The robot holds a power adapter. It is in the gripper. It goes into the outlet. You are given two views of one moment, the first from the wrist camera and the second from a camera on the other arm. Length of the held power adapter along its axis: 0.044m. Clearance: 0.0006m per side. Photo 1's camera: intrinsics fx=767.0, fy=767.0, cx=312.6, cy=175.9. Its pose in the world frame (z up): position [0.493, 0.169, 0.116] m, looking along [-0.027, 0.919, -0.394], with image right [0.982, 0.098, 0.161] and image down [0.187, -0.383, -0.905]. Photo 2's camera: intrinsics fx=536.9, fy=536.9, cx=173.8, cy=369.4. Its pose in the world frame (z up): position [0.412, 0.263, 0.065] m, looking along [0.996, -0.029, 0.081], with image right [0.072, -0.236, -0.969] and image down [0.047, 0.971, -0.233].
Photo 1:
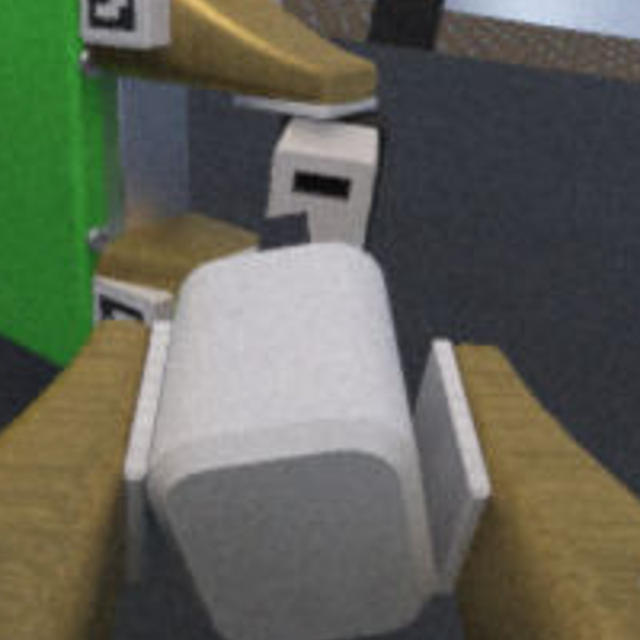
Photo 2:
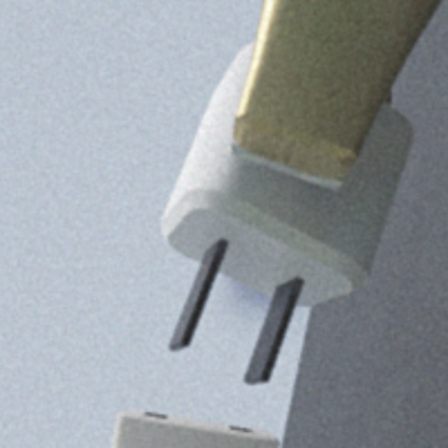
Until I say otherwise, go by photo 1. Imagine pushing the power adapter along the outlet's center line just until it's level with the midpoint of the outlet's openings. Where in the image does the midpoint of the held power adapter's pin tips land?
x=300, y=233
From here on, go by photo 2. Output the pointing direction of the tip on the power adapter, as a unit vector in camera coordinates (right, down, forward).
[-0.35, 0.92, -0.17]
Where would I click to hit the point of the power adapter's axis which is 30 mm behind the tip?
x=283, y=187
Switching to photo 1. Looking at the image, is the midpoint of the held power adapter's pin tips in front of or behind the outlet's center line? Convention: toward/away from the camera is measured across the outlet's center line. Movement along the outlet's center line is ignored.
Behind
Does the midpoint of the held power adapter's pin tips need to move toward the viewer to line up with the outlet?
Yes
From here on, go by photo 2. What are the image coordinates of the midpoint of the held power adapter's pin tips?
x=216, y=366
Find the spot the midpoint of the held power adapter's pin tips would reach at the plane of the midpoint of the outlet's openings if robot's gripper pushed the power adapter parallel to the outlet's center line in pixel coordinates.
x=207, y=424
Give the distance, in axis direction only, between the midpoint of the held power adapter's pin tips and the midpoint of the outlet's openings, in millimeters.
8.4 mm
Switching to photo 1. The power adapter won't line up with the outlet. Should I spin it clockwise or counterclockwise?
Spin it 17° clockwise.
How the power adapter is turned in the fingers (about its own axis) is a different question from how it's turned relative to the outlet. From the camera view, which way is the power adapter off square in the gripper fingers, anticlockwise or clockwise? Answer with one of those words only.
anticlockwise
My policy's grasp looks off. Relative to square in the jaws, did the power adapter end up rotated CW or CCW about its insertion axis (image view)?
CCW
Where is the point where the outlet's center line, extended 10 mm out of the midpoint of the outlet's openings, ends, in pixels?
x=308, y=255
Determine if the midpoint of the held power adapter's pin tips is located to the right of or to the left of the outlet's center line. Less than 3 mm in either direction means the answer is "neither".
neither
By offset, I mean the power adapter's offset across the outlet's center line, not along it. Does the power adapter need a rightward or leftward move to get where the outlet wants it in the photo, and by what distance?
Rightward, 2.0 mm
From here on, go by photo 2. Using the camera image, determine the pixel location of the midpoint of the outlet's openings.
x=198, y=422
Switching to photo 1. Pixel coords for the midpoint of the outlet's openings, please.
x=315, y=226
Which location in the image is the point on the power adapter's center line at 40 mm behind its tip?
x=300, y=522
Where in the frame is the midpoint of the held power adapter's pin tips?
x=293, y=256
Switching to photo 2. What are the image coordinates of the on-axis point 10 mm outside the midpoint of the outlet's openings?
x=209, y=355
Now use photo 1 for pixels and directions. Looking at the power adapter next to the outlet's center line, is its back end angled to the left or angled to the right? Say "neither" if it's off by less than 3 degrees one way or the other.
Right
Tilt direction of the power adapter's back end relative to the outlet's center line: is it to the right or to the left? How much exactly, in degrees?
Right, 10 degrees
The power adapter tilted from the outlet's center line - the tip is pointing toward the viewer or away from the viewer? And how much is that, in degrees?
Toward, 10 degrees
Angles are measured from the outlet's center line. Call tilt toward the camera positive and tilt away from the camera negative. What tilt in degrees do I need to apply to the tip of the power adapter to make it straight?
-10°
